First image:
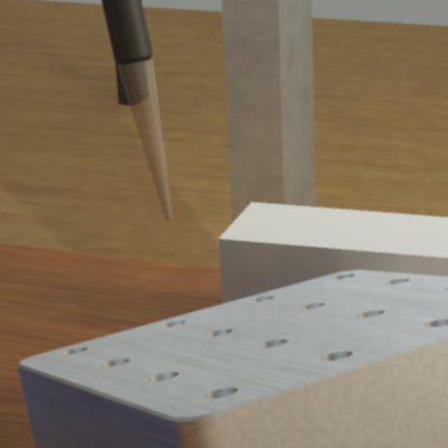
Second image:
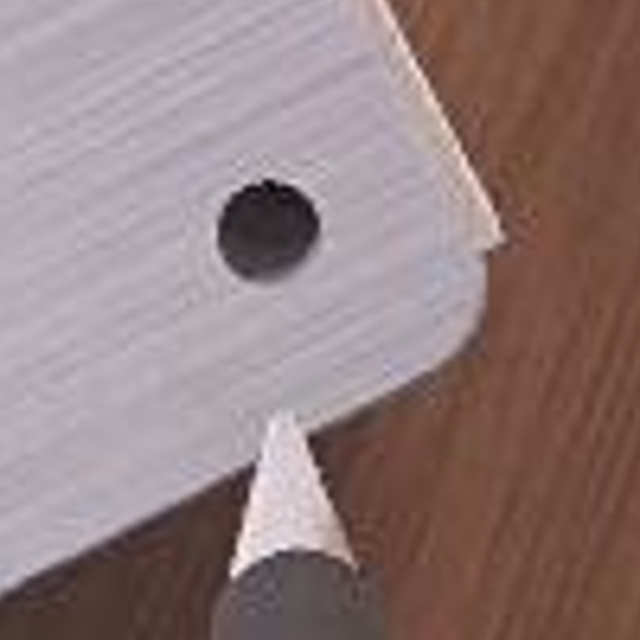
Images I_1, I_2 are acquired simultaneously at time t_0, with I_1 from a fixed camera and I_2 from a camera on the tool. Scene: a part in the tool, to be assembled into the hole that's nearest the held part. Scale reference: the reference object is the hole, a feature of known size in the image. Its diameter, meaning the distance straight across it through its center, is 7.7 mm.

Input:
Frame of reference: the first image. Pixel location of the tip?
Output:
(169, 219)
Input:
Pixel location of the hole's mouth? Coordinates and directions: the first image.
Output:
(220, 393)
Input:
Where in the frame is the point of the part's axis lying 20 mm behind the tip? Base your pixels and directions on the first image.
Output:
(148, 123)
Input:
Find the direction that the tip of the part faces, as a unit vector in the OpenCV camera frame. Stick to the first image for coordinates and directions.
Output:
[0.17, 0.96, 0.22]
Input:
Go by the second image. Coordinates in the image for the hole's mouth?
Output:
(269, 233)
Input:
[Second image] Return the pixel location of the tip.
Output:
(282, 422)
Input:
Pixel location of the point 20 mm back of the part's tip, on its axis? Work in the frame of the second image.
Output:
(291, 536)
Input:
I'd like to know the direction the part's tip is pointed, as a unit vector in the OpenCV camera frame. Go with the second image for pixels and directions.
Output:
[-0.06, -0.02, 1.00]
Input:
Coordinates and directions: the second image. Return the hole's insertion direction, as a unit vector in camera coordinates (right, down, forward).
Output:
[0.00, 0.00, 1.00]
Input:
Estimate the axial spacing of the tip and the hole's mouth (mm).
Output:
39
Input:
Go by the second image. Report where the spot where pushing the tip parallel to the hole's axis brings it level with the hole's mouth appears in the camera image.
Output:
(304, 280)
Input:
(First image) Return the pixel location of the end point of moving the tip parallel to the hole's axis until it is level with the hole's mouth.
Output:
(204, 399)
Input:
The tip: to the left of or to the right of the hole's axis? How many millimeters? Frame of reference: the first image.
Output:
4 mm left
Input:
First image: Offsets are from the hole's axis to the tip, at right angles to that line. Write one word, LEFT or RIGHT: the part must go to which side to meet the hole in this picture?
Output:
RIGHT
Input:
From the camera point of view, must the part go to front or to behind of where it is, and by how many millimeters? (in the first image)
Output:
To behind, 2 mm
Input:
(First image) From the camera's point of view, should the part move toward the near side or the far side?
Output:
Toward the far side.
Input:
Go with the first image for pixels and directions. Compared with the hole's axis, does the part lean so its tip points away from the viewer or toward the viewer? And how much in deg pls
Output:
3° away
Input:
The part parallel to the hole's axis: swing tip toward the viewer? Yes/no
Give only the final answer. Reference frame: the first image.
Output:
yes
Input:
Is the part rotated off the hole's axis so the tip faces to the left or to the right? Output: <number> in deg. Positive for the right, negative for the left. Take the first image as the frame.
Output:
+1
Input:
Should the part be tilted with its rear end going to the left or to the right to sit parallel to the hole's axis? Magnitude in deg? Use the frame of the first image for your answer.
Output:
1° right
